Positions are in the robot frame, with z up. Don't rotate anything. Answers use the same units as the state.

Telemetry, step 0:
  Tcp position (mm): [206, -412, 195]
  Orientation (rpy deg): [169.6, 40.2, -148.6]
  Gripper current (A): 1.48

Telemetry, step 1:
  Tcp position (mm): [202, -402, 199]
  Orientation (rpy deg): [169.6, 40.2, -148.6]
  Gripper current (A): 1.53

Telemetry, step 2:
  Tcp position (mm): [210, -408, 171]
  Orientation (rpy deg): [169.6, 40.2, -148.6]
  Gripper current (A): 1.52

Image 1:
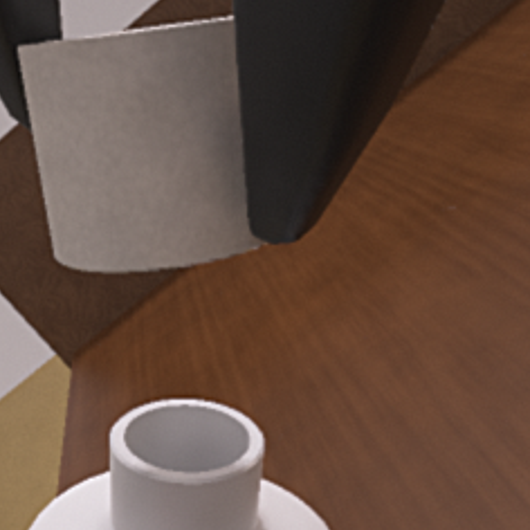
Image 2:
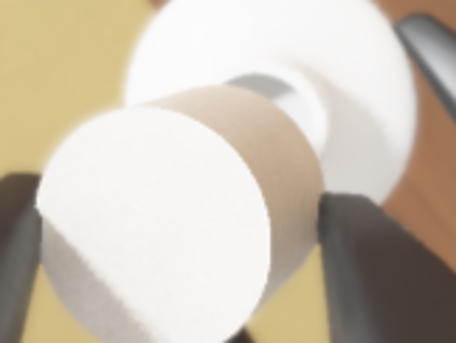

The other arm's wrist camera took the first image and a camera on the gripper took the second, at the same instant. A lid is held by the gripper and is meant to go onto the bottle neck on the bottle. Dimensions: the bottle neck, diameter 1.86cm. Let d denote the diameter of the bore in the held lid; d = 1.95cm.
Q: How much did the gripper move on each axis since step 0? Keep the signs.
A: [4, 4, -24]
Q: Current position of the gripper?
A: [210, -408, 171]
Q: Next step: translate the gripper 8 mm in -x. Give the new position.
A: [202, -408, 171]
